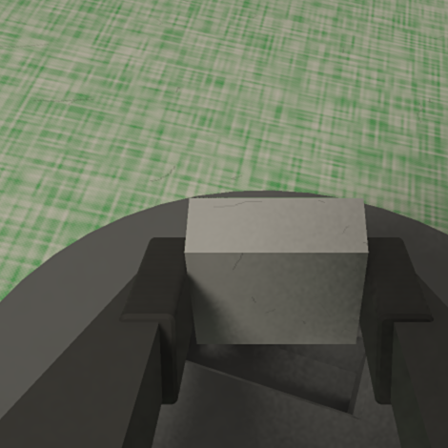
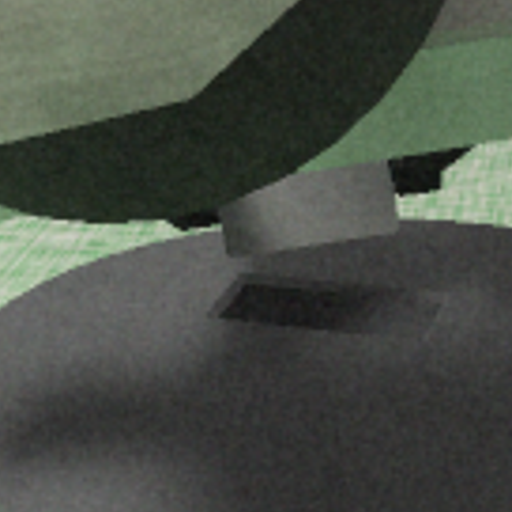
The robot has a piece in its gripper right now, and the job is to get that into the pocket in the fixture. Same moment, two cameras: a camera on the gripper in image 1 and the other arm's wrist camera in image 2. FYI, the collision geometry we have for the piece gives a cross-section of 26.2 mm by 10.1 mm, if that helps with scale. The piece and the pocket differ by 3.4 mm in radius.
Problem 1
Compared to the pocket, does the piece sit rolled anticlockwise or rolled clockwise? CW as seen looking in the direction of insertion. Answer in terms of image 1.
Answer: anticlockwise
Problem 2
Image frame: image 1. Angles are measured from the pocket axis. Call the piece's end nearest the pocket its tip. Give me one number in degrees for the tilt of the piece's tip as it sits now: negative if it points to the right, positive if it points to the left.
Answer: -8°
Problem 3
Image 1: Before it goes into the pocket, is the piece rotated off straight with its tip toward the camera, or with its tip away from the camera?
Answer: It's rotated with its tip away from the camera.
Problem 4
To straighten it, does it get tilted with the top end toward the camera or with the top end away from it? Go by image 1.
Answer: Top away
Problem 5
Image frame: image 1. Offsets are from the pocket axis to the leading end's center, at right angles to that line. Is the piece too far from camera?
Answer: No
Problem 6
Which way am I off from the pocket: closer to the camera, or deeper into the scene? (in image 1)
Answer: Closer to the camera.
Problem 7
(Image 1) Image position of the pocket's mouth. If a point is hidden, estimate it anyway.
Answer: (277, 344)
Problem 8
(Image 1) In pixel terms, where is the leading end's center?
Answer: (276, 317)
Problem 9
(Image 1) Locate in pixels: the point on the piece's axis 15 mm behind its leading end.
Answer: (276, 266)
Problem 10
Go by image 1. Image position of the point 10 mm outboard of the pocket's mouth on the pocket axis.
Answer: (286, 311)
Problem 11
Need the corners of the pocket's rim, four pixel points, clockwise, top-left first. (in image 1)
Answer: (207, 283), (371, 335), (354, 410), (176, 352)
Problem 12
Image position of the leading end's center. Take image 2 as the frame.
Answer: (313, 230)
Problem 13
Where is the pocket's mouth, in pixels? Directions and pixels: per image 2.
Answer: (329, 305)
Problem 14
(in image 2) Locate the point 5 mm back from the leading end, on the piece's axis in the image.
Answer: (307, 200)
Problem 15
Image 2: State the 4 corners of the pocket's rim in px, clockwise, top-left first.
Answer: (246, 275), (442, 295), (419, 337), (213, 314)
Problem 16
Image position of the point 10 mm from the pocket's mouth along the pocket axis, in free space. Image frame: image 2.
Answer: (329, 245)
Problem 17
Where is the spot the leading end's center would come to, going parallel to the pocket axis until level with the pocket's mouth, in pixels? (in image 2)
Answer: (313, 317)
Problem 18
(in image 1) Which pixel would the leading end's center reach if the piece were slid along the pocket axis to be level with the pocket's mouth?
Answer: (263, 365)
